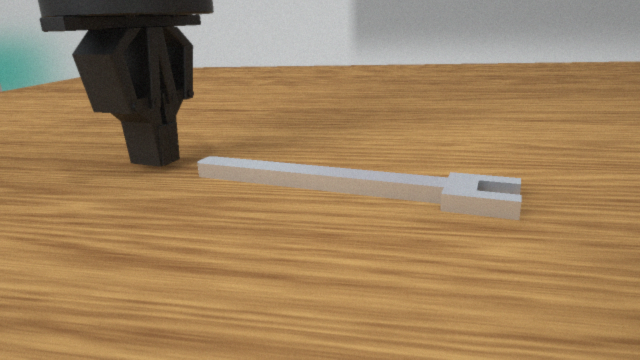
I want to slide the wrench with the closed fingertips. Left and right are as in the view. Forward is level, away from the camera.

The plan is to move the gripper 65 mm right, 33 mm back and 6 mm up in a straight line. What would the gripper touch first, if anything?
The wrench
